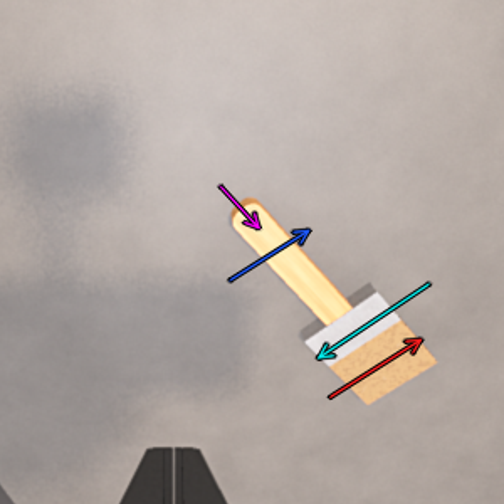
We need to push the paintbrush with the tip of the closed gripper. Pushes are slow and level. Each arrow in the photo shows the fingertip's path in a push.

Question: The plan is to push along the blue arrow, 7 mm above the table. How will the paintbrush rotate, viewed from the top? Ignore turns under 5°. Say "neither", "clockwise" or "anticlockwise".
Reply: clockwise
